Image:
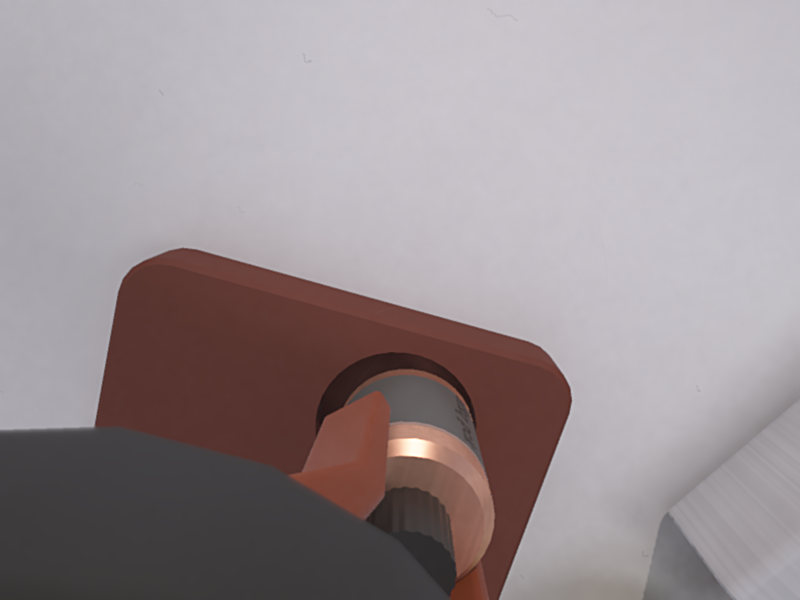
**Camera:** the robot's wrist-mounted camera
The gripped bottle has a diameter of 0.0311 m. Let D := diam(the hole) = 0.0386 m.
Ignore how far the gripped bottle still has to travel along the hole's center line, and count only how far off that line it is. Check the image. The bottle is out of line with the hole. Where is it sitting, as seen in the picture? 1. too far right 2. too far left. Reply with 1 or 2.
1

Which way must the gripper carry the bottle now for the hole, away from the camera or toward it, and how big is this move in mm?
Away from the camera, 1 mm.
